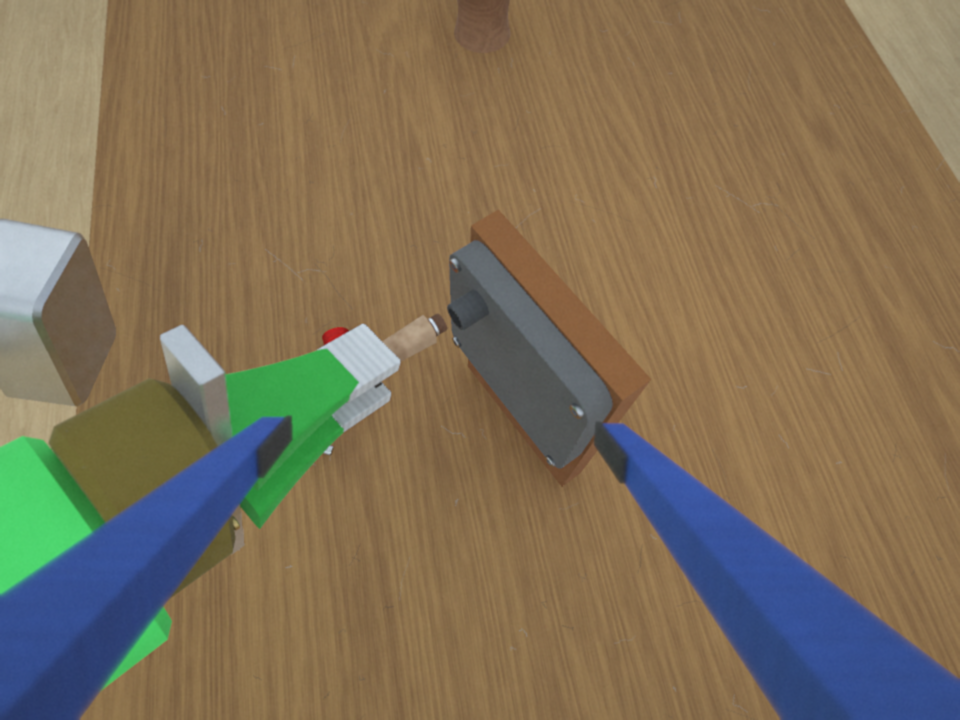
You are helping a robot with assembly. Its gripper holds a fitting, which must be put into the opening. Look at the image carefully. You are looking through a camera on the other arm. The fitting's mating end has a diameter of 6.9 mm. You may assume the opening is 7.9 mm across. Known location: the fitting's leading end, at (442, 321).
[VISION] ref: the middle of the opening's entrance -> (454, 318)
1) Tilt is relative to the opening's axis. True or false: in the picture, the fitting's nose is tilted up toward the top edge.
False

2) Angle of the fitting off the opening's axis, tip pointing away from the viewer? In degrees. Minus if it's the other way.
-1

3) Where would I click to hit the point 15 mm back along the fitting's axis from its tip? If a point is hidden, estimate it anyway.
(406, 342)

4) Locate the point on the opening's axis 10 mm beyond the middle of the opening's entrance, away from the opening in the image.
(431, 332)

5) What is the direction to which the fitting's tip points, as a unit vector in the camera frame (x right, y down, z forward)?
[0.83, -0.51, 0.24]

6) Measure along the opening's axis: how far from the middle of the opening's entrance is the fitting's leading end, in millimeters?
4 mm

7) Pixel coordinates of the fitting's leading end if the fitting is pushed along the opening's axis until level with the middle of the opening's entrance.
(452, 315)
